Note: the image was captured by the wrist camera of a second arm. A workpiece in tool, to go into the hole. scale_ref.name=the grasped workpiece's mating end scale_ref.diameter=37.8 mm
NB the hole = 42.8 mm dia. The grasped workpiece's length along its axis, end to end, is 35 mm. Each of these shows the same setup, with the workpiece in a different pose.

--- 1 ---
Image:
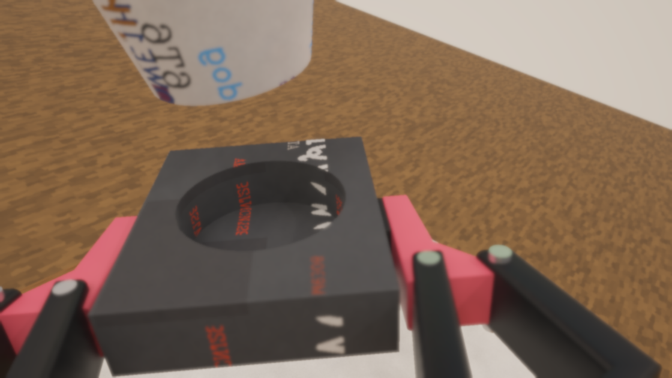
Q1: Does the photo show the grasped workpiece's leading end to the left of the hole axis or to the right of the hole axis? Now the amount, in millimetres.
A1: 2.2 mm left
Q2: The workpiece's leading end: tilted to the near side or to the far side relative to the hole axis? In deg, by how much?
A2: 4° to the far side
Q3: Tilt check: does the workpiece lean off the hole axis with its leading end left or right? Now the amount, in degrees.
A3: 6° right
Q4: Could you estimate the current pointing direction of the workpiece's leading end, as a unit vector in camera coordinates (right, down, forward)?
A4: [0.14, 0.80, 0.58]

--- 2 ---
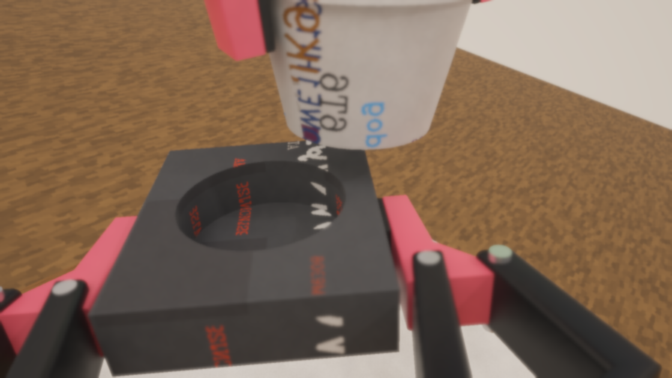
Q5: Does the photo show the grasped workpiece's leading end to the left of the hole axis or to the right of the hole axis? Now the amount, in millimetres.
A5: 26.7 mm right
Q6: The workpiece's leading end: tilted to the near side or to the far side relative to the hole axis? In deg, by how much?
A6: 2° to the near side
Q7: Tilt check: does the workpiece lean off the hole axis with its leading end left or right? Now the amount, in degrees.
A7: 4° left
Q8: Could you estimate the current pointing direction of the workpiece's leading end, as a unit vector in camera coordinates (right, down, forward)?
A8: [-0.01, 0.88, 0.47]

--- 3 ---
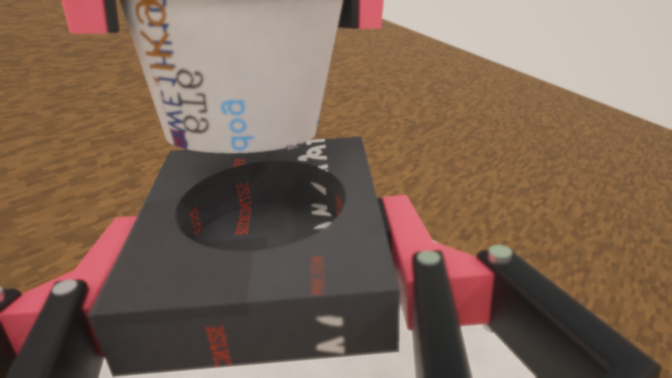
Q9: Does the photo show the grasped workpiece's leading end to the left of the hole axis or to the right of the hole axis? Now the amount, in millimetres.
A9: 2.2 mm left
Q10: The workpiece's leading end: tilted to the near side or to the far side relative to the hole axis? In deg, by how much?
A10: 10° to the near side
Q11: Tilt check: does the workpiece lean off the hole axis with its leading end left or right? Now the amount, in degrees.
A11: 5° left
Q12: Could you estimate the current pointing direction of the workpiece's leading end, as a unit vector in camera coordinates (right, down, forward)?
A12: [-0.01, 0.94, 0.34]

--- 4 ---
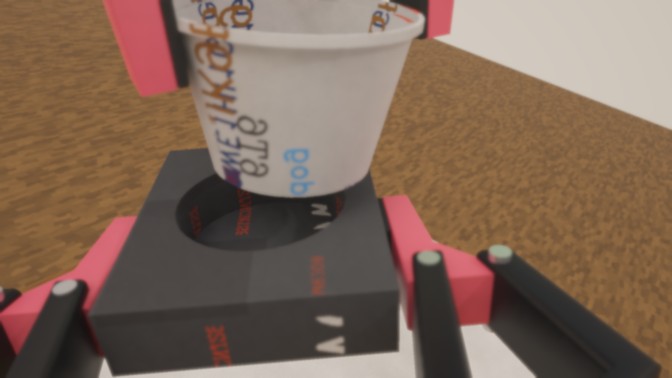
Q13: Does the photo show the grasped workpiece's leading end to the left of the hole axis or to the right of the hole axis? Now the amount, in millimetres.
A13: 8.8 mm right
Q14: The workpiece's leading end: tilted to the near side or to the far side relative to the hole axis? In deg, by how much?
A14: 1° to the near side
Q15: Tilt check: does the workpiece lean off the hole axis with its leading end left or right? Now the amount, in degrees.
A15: 7° left
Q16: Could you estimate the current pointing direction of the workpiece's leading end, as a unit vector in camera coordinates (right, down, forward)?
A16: [-0.06, 0.88, 0.47]

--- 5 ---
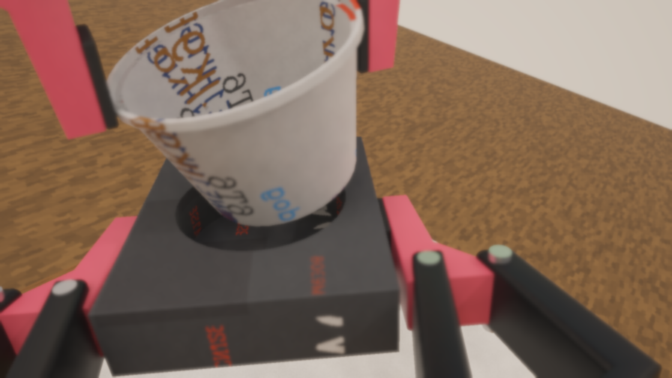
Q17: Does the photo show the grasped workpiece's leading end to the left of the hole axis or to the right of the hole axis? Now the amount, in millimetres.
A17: 6.1 mm right
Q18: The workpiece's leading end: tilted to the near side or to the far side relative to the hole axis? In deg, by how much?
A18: 10° to the far side
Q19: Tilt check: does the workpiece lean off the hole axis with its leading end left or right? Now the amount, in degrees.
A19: 12° right
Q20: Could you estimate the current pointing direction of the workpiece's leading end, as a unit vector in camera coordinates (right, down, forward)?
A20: [0.22, 0.73, 0.65]

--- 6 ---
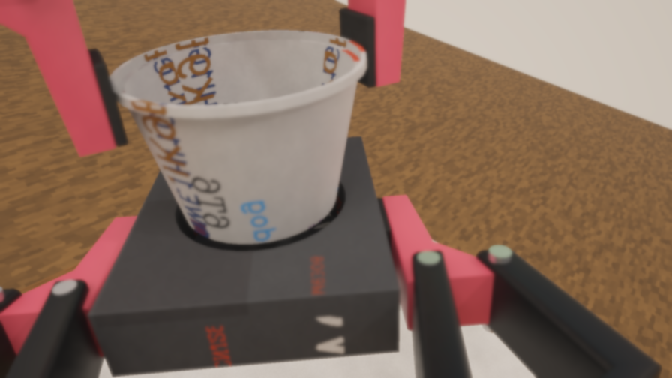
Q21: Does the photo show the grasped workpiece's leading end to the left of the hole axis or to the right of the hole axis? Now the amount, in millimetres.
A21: 0.0 mm
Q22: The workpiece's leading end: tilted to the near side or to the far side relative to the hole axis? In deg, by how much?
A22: 0°
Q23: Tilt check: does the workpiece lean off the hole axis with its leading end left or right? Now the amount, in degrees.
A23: 0°
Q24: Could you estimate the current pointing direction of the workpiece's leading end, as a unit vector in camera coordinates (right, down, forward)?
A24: [0.05, 0.86, 0.50]

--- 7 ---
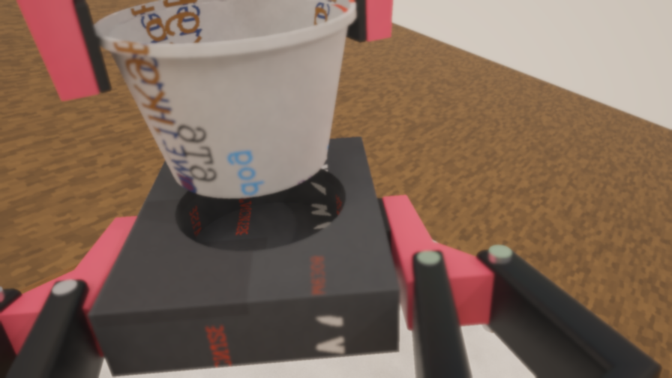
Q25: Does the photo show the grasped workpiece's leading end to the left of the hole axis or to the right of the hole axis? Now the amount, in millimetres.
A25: 1.1 mm left
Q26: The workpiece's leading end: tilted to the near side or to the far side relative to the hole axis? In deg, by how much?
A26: 0°
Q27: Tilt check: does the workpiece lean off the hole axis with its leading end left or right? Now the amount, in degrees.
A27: 0°
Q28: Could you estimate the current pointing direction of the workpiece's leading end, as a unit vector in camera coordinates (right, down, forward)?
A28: [0.05, 0.86, 0.50]

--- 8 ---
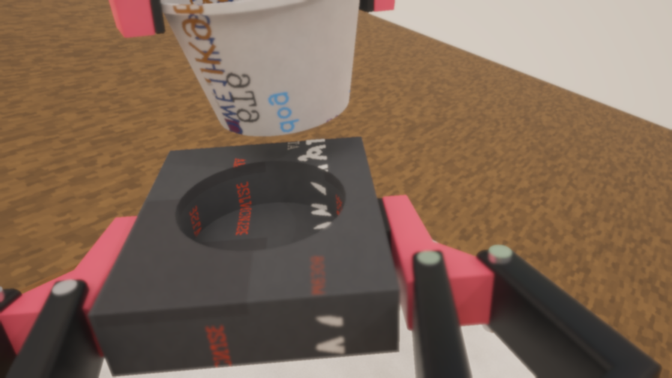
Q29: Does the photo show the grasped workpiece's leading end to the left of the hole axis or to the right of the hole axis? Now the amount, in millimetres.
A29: 9.2 mm right
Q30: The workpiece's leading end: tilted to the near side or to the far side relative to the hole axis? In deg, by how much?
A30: 1° to the far side
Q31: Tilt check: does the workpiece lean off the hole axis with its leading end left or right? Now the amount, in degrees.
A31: 4° right
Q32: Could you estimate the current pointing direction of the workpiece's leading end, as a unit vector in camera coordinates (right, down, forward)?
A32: [0.12, 0.84, 0.53]
